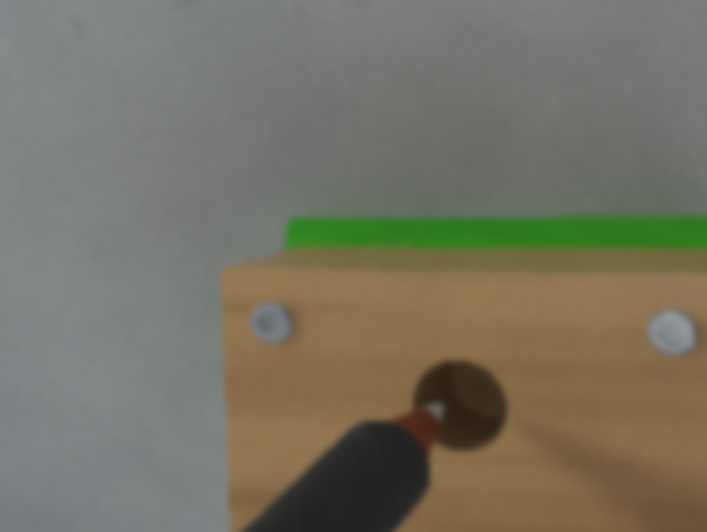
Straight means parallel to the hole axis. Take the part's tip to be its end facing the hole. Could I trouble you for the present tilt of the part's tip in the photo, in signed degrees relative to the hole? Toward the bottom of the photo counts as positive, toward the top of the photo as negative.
-8.5°
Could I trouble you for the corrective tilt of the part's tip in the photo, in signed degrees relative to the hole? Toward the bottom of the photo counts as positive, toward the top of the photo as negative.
+8.5°
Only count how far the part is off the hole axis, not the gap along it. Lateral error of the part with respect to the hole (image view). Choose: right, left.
Left
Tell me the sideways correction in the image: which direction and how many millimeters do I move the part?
Right, 1.0 mm
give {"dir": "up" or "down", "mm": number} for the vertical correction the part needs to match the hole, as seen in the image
{"dir": "down", "mm": 0.8}
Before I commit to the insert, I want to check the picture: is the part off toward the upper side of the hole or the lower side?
It's off toward the upper side in the picture.
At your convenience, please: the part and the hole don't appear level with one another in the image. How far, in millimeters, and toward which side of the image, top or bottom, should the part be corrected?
Toward the bottom, 0.8 mm
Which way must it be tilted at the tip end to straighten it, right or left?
left
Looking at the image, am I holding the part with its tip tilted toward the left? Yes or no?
No
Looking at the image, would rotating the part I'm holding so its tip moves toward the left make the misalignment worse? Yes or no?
No
